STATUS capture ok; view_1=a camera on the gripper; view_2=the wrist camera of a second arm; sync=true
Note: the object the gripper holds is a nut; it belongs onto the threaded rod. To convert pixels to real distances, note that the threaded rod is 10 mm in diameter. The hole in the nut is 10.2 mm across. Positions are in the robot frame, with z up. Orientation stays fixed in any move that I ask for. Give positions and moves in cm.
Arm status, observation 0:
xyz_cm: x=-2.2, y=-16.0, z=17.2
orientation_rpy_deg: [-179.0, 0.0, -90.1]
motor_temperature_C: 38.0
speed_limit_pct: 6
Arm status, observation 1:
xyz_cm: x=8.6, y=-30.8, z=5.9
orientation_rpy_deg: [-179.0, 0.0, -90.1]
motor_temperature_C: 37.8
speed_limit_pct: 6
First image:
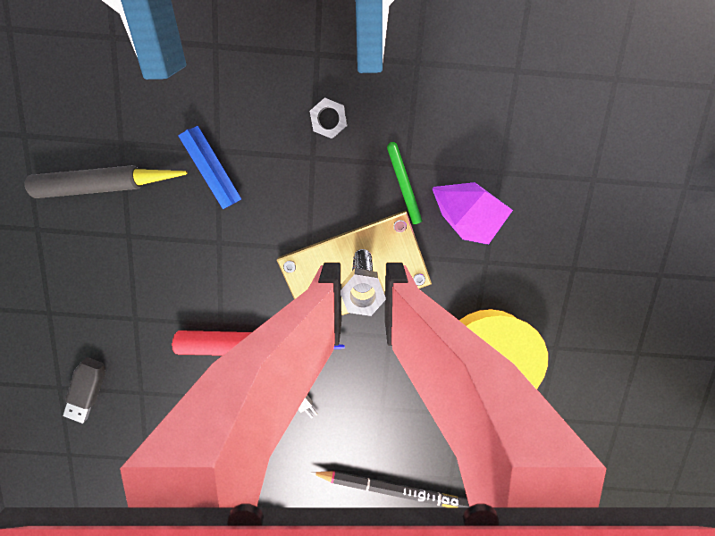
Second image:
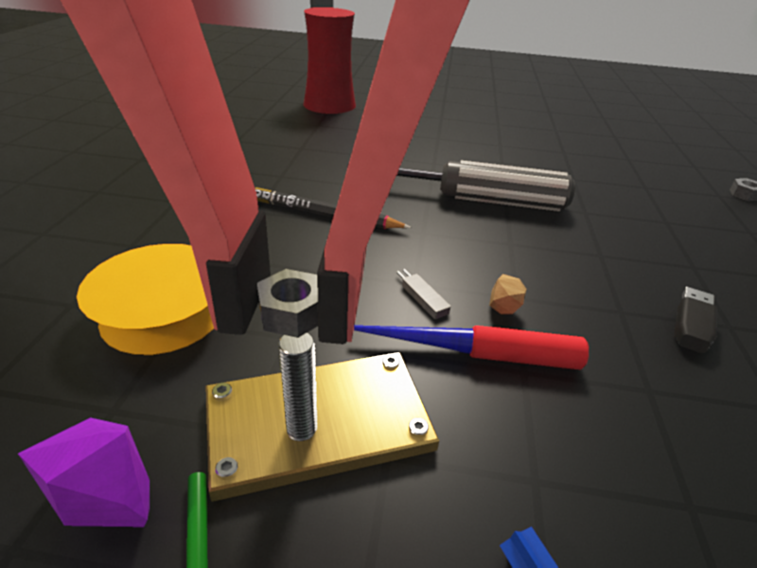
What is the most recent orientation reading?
[-179.0, 0.0, -90.1]

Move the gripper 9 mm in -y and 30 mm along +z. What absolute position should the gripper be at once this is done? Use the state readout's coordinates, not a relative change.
x=8.6, y=-31.7, z=8.9
